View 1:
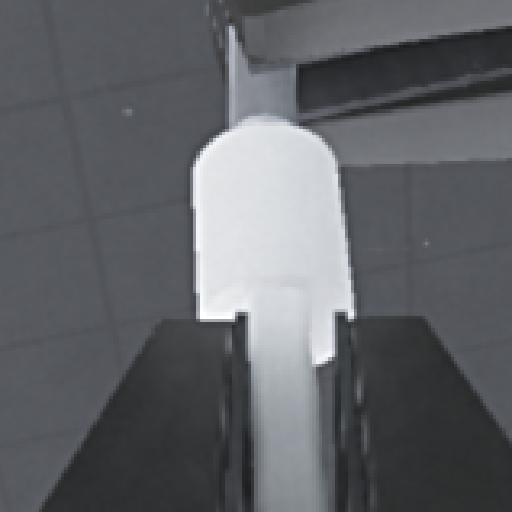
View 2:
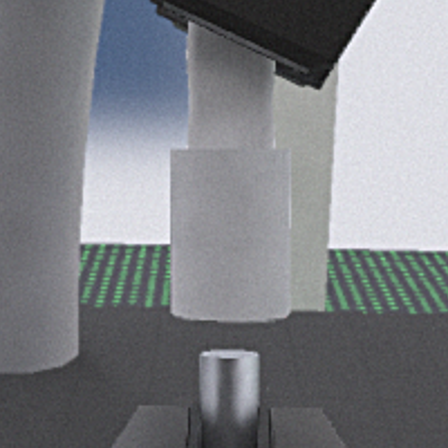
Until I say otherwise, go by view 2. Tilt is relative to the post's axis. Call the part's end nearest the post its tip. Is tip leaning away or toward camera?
away
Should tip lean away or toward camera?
toward
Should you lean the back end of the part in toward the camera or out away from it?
away
